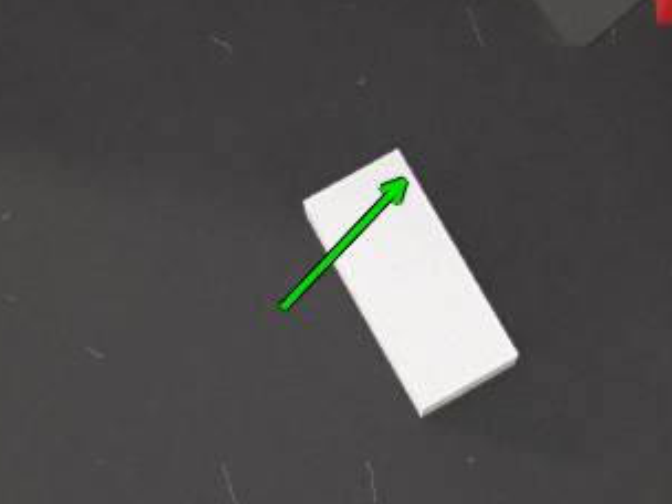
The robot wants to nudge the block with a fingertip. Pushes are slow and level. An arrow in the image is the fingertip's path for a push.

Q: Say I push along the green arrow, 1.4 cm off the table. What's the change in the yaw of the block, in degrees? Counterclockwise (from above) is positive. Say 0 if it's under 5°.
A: -42
